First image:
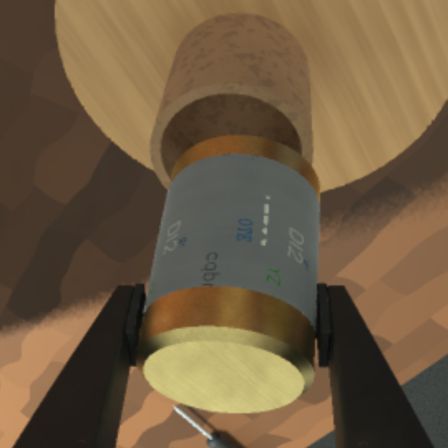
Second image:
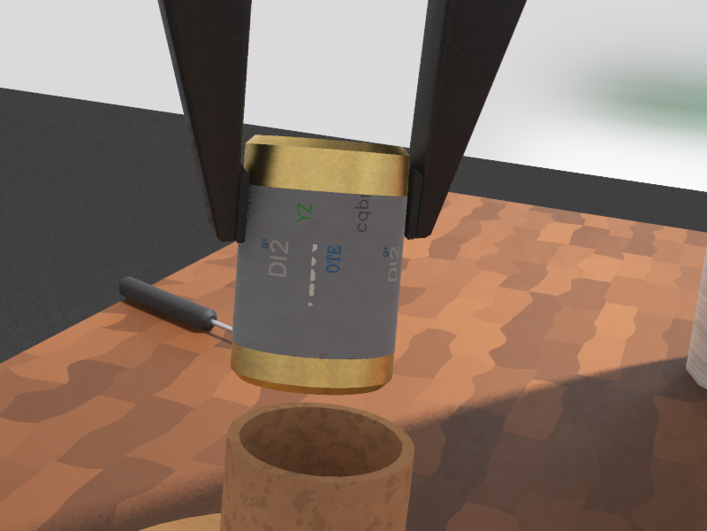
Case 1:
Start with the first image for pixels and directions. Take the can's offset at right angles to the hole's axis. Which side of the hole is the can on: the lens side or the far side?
the lens side
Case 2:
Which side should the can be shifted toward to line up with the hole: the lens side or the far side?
the far side
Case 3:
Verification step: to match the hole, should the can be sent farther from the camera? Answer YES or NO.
YES
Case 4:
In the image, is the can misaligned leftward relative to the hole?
No
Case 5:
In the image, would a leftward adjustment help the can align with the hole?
Yes
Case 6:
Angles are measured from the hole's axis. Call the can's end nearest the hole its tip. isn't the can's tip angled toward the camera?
yes
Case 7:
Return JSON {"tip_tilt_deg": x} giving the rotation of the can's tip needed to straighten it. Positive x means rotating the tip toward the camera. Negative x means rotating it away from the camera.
{"tip_tilt_deg": -10.4}
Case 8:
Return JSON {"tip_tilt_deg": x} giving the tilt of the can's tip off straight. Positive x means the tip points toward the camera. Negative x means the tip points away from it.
{"tip_tilt_deg": 10.4}
